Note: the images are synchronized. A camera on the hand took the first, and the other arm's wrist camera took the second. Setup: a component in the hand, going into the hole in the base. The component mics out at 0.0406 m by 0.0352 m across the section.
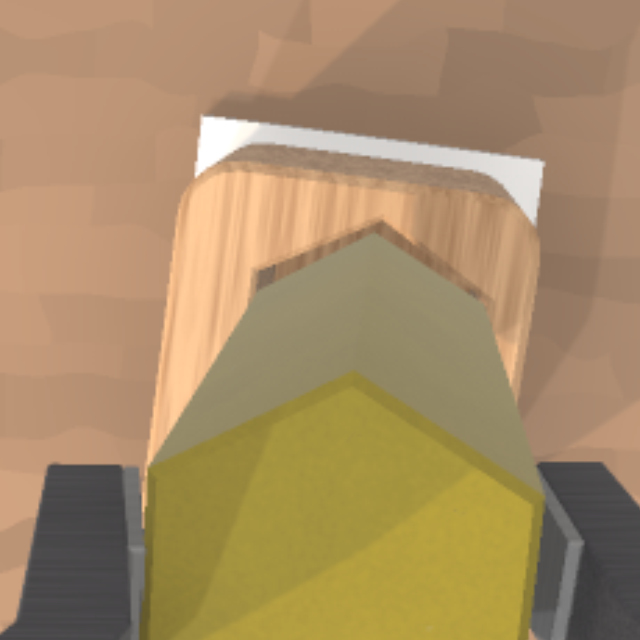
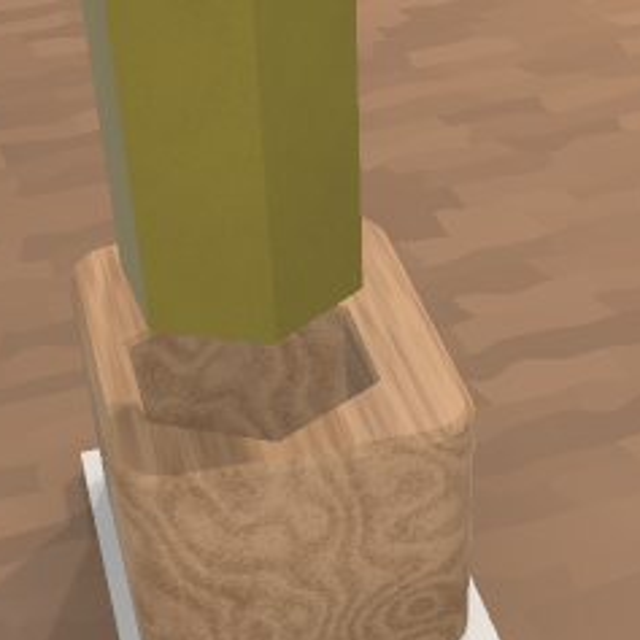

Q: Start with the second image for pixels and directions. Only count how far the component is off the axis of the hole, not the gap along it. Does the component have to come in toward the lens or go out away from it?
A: out
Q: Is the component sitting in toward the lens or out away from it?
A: in
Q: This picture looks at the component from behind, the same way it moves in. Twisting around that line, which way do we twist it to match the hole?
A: Clockwise.
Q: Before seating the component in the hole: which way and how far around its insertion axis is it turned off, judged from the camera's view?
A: counterclockwise 4.7°
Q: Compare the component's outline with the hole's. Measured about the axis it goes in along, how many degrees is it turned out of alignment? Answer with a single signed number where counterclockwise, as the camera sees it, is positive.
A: +4.7 degrees
